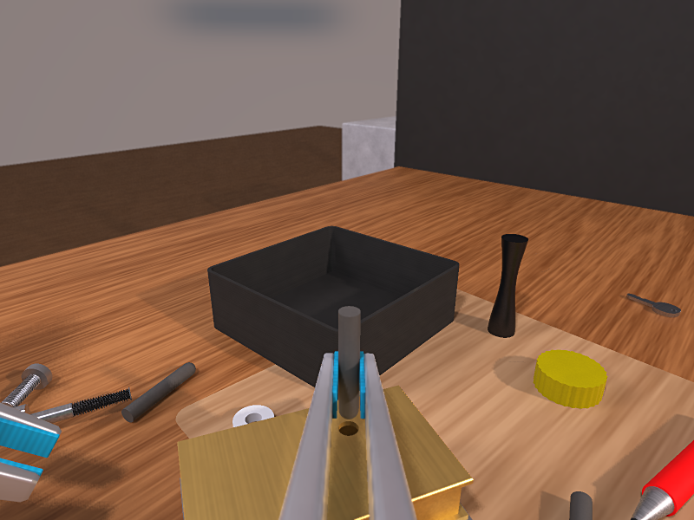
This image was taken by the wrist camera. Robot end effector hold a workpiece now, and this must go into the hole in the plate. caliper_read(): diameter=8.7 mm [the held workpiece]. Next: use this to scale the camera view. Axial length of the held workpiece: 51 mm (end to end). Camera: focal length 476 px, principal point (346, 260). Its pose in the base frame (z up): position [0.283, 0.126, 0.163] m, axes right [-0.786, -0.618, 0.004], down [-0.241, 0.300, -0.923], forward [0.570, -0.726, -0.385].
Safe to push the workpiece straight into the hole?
Yes. It's lined up and straight, so push it straight in.
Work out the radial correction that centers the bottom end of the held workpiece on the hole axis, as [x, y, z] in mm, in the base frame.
[-0.1, 0.1, 0.0]
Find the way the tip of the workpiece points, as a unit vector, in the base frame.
[0.00, 0.00, -1.00]
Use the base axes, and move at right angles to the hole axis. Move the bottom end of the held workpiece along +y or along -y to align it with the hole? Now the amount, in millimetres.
0 mm
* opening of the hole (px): (348, 428)
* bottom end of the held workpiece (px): (348, 416)
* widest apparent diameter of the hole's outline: 21 px
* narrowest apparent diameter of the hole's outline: 15 px
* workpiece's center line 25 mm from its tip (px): (349, 368)
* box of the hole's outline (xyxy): [338, 421, 358, 435]
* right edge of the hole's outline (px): (358, 428)
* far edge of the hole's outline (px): (348, 421)
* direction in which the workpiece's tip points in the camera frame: [0.00, 0.92, 0.39]
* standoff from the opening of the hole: 6 mm
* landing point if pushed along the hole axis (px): (348, 428)
